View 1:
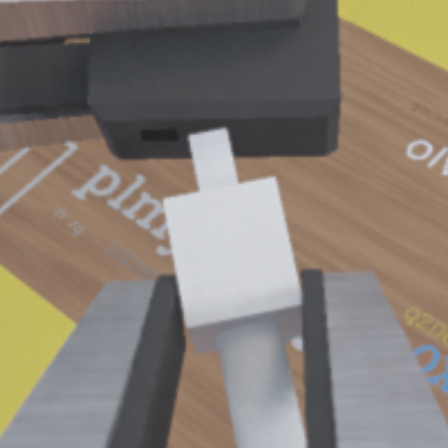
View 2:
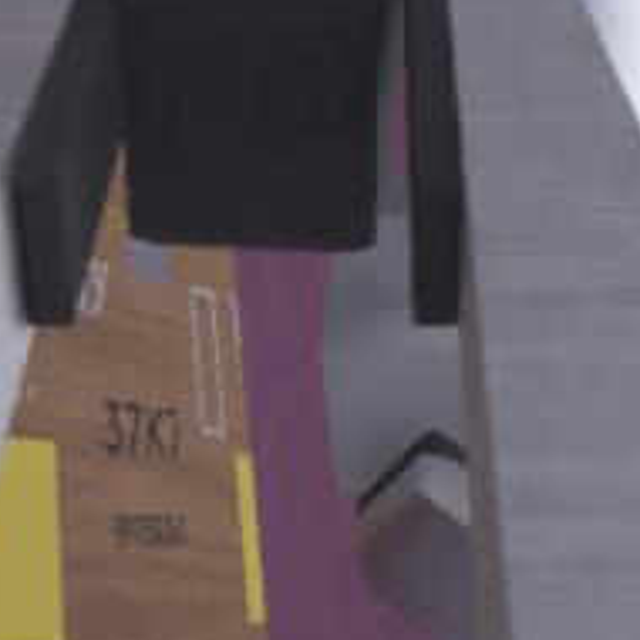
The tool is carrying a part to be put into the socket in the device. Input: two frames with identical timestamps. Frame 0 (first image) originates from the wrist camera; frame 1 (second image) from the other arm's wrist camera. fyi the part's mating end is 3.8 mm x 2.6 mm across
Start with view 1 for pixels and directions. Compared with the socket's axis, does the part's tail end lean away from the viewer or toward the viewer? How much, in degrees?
5° toward
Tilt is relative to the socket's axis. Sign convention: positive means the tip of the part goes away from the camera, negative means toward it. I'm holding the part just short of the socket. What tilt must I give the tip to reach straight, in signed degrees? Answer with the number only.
-5
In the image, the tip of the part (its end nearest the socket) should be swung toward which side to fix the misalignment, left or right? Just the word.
right
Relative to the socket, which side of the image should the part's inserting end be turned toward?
Right
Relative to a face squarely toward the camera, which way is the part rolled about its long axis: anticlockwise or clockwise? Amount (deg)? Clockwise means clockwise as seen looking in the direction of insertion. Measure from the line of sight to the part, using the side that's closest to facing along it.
Hard to tell from this view: somewhere between 9° clockwise and 19° anticlockwise. A closer look or another angle would help.
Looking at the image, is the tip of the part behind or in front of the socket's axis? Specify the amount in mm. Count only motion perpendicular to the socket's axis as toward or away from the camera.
6.2 mm in front
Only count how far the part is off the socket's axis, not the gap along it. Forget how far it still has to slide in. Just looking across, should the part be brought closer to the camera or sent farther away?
farther away
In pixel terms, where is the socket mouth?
(157, 135)
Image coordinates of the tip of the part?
(208, 137)
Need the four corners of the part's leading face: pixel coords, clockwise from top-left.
(188, 135), (226, 127), (228, 139), (191, 146)
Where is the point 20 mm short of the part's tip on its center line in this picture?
(246, 322)
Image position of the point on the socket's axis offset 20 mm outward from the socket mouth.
(154, 317)
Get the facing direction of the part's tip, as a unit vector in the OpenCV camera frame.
[-0.21, -0.93, 0.31]
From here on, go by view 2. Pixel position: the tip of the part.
(392, 196)
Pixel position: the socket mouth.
(291, 203)
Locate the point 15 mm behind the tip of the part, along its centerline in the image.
(407, 368)
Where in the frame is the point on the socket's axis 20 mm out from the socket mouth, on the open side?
(296, 484)
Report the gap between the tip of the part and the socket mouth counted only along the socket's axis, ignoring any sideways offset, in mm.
2.7
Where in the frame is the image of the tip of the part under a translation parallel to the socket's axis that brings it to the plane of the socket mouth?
(393, 157)
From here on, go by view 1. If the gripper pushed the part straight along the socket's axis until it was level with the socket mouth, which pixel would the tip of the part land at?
(208, 113)
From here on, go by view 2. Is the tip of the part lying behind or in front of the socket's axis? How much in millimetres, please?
5.4 mm behind
